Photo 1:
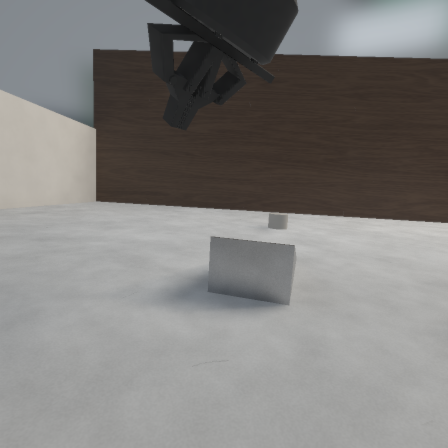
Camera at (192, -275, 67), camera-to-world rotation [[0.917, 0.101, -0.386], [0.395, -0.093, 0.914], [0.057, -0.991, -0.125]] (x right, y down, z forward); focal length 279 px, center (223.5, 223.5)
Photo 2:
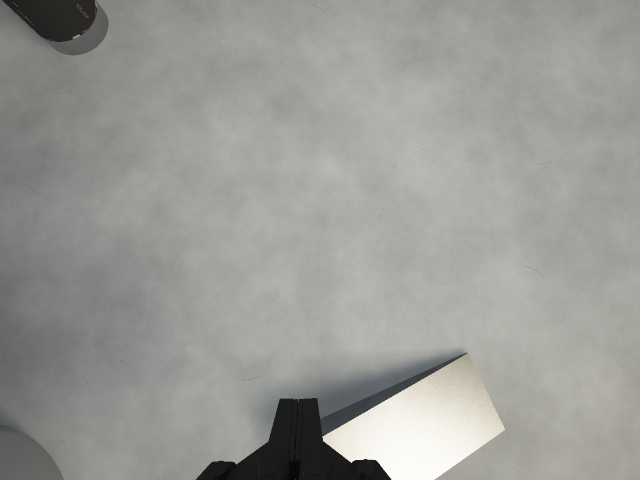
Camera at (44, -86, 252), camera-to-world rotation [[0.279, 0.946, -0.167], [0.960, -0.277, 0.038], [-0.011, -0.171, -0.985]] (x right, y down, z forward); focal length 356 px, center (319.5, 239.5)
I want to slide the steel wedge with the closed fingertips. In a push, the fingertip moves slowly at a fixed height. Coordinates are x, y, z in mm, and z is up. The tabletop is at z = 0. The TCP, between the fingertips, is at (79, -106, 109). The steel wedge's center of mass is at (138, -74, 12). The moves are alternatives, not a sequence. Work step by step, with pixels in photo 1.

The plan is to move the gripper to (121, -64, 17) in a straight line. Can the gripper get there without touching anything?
Path of the gripper's tip: (174, 124) to (243, 251)
Height above the table: 109 mm to 17 mm
After 97 mm, a finger hits the steel wedge at (236, 245).
Answer: No.

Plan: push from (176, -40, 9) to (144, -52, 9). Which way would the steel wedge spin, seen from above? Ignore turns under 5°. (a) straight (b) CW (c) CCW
Center of mass: (259, 263)
Path: (315, 265) to (273, 262)
Looking along the push, its line passes 19 mm right of the center of mass.
Pushing on the right turns it counterclockwise.
Answer: c

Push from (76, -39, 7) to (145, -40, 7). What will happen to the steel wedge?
Center of mass: (259, 263)
Path: (206, 250) to (277, 261)
Looking along the push, its line passes 34 mm left of the center of mass.
Pushing on the left turns it clockwise.
Answer: It slides, and turns clockwise by about 45° (seen from above).
